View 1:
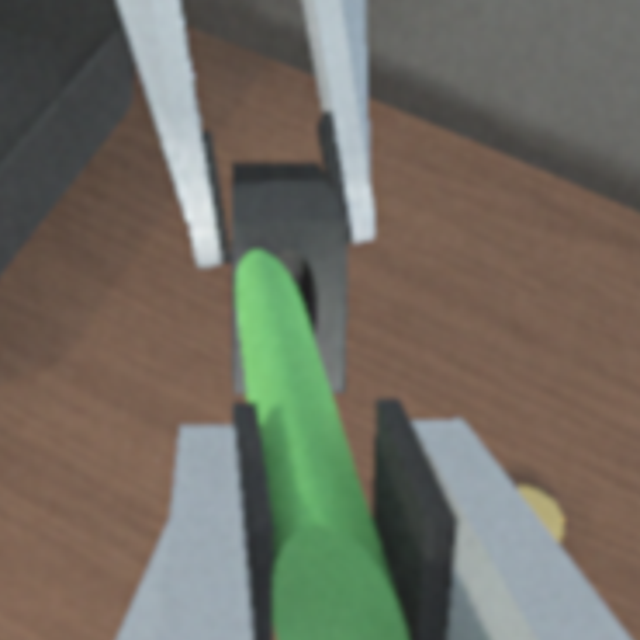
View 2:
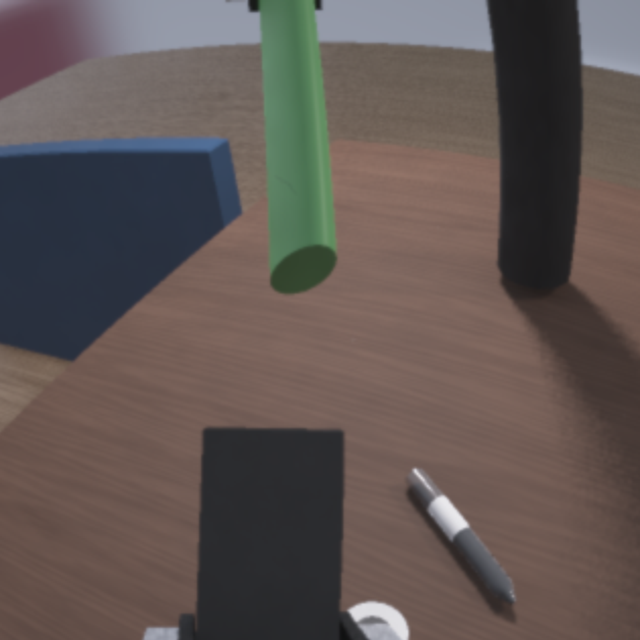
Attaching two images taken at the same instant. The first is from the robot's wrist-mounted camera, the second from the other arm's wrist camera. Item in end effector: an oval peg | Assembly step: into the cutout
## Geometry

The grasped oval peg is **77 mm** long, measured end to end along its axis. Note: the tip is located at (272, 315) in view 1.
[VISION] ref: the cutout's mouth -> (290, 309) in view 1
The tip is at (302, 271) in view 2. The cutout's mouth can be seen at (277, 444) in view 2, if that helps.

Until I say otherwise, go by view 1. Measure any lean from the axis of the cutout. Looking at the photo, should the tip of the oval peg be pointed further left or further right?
It should be pointed further right.

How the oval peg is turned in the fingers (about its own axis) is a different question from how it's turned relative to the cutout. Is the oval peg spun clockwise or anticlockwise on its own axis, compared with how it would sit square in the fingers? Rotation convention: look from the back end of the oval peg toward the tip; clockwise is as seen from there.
Anticlockwise

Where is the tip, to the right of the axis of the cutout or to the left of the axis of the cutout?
Left

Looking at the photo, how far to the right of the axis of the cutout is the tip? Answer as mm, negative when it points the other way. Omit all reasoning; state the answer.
-3.5

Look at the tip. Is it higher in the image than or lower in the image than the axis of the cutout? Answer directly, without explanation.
Higher

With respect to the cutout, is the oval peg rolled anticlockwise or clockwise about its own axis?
Anticlockwise

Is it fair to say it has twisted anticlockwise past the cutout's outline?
Yes
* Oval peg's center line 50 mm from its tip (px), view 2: (286, 16)
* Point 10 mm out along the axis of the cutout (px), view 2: (278, 375)
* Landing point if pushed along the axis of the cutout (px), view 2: (301, 438)
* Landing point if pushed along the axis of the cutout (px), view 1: (267, 272)

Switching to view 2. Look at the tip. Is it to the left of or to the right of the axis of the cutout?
Right

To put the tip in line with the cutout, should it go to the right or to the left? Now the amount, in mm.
Left, 3.3 mm
